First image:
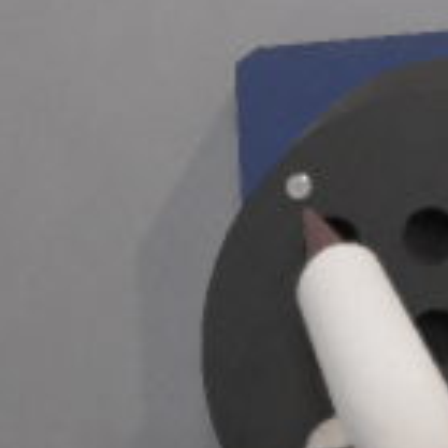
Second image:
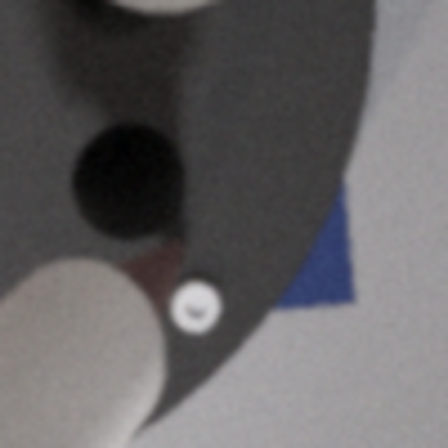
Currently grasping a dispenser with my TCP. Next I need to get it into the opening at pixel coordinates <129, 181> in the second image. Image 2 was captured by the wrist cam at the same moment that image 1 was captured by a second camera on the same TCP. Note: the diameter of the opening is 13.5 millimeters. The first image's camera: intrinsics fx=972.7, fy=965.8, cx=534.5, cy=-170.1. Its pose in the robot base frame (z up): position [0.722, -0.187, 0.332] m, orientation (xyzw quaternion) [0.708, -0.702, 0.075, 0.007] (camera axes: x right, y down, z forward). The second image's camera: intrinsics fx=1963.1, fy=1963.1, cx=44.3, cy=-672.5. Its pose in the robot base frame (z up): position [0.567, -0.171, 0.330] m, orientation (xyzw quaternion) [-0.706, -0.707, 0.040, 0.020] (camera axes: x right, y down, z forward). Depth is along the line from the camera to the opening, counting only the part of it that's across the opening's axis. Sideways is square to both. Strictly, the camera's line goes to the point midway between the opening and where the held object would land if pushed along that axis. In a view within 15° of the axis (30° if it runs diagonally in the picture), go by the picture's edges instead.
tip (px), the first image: [307, 212]
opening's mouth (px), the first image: [331, 245]
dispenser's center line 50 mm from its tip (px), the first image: [353, 314]
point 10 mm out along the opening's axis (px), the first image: [323, 260]
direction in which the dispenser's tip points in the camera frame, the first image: [-0.38, -0.02, 0.92]
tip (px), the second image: [176, 251]
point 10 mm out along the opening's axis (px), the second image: [136, 212]
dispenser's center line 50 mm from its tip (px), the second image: [46, 388]
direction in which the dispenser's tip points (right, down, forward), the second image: [0.30, 0.19, 0.93]
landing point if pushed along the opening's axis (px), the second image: [175, 249]
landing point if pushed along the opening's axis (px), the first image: [308, 211]
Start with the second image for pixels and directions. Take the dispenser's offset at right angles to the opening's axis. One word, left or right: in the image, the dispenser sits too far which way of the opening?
right
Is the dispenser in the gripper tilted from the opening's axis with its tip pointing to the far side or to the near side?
far side
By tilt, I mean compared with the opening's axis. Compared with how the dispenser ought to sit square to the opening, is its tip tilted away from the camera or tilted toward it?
Away from the camera
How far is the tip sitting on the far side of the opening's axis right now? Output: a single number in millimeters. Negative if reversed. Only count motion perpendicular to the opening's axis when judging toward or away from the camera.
8.8
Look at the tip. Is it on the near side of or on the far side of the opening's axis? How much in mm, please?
far side, 8.8 mm
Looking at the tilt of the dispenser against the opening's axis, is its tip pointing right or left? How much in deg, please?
right, 17.7°
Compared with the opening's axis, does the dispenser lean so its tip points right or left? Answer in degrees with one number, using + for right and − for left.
17.7
